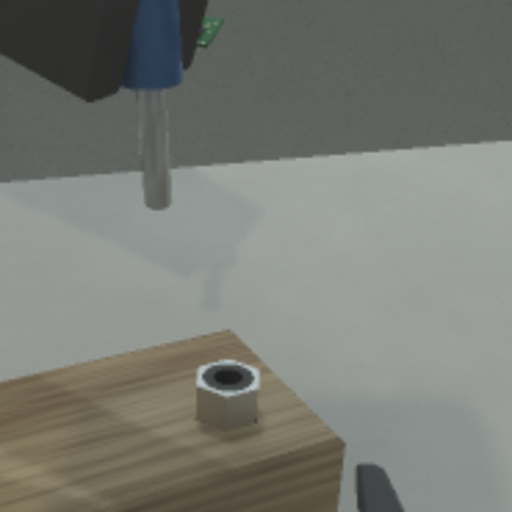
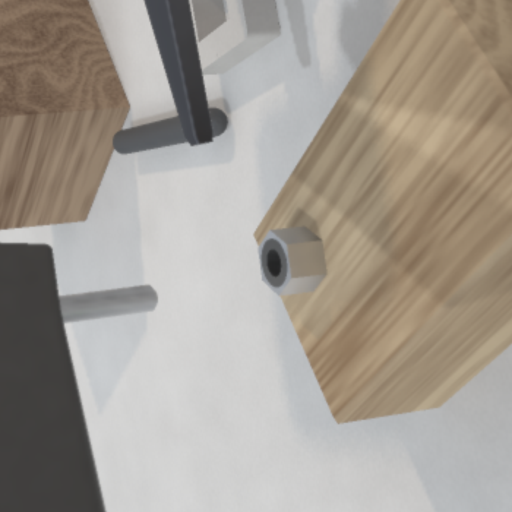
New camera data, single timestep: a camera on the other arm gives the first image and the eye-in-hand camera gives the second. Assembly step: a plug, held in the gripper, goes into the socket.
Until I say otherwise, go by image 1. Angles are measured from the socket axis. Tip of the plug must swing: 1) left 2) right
1
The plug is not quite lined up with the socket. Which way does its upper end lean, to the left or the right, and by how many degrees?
To the left, 3.6°
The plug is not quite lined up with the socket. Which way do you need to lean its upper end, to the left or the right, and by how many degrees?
To the right, 3.6°
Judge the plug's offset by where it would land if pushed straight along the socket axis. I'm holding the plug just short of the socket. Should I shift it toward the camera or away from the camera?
I should shift it toward the camera.
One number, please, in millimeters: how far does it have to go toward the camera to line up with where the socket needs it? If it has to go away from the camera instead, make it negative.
+3.5 mm
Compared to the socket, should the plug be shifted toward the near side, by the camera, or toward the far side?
Toward the near side, 3.5 mm.
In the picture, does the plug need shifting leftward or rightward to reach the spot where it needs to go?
It needs shifting rightward.
